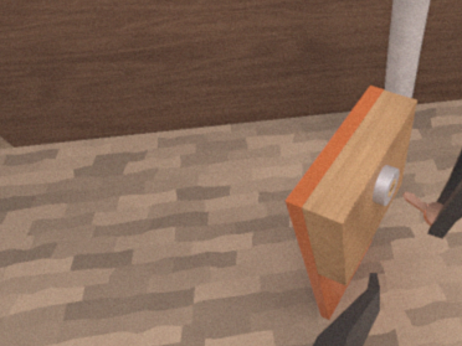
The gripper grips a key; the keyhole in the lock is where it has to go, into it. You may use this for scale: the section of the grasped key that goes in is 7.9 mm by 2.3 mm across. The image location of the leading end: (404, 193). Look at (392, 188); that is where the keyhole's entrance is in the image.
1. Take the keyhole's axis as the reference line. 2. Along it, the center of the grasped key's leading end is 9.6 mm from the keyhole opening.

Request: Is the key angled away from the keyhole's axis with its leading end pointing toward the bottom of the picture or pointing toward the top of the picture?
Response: Up

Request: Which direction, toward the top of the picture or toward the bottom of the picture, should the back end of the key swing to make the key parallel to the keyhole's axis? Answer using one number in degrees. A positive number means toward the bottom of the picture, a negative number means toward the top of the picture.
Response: -14

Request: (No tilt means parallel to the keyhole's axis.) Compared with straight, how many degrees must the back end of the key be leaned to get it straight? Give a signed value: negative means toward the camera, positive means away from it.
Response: -17°

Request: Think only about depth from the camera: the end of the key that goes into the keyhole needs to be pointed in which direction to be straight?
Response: Away from the camera

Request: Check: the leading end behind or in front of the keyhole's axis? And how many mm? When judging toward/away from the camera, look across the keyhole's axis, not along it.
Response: Hard to tell from this view: somewhere between 13.0 mm in front and 7.0 mm behind. I'd look again from closer, or from another side.

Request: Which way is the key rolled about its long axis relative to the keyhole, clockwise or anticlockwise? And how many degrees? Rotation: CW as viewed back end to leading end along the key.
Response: Unclear from this view: probably between 39° clockwise and 12° anticlockwise. I'd look again from closer, or from another side.
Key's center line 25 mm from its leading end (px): (432, 212)
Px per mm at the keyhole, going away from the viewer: 0.3
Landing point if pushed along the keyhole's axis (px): (391, 188)
